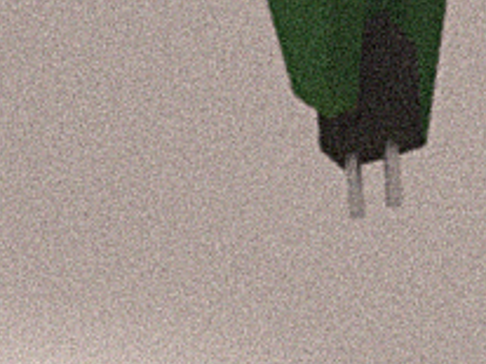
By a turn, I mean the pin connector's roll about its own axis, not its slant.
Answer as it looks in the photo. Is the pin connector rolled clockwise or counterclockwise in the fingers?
clockwise
